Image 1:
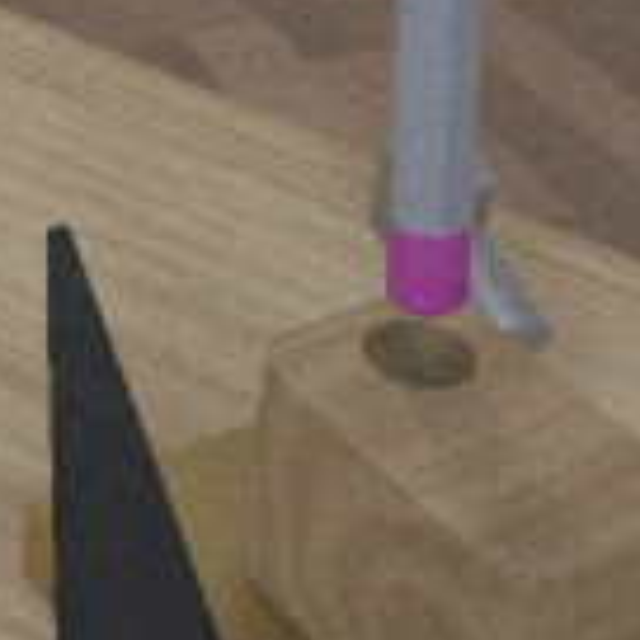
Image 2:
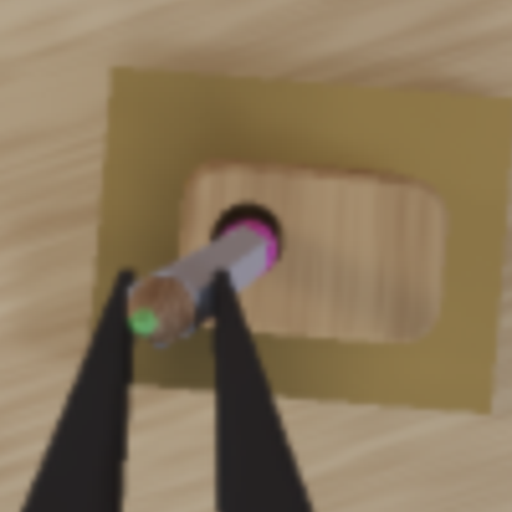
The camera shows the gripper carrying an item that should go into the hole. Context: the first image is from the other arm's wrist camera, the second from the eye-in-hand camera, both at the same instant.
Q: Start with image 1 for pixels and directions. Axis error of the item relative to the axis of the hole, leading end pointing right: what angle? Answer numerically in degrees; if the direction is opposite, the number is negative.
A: 7

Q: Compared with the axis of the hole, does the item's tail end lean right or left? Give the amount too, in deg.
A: left, 7°
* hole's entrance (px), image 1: (420, 354)
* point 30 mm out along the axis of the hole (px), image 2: (253, 254)
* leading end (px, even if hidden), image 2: (250, 247)
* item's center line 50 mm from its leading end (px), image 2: (210, 275)

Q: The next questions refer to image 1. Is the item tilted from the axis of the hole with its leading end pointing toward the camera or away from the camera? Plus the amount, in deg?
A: toward, 6°

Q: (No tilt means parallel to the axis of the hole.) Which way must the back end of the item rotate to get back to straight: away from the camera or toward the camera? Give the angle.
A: Toward the camera, 6°
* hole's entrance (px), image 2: (247, 239)
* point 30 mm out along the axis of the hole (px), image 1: (459, 142)
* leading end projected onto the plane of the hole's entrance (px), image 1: (416, 357)
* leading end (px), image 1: (427, 301)
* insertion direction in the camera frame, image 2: [0.00, 0.01, 1.00]
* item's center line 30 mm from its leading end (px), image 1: (437, 68)
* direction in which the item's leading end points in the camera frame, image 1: [0.02, 0.94, 0.33]
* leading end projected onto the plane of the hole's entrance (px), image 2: (248, 243)

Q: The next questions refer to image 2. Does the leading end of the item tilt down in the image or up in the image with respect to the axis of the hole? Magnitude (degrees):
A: 0°
